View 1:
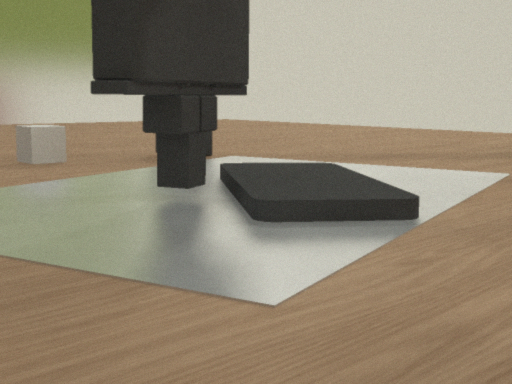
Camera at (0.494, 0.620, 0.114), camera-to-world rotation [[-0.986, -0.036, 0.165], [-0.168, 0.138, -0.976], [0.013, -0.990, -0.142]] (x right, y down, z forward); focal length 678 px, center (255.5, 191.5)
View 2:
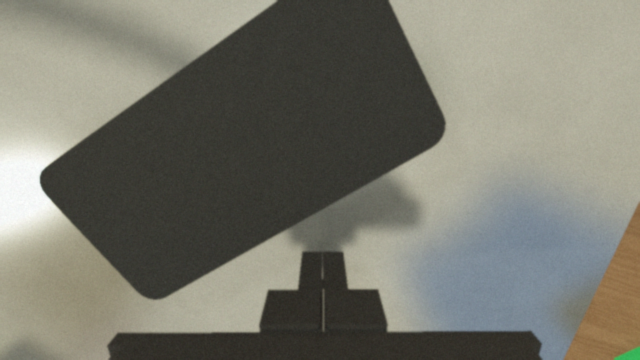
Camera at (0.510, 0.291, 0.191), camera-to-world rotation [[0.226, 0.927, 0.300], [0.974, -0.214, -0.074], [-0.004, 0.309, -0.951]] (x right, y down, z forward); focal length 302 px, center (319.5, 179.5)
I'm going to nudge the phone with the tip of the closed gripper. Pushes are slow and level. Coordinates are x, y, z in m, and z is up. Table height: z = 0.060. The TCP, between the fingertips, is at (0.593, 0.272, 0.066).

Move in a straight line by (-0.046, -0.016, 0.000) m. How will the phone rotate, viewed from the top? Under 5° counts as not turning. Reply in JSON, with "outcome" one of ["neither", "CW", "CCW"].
{"outcome": "neither"}

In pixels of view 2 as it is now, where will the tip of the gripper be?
(263, 187)

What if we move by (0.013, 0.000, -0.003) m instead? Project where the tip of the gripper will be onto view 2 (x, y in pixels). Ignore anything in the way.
(328, 286)
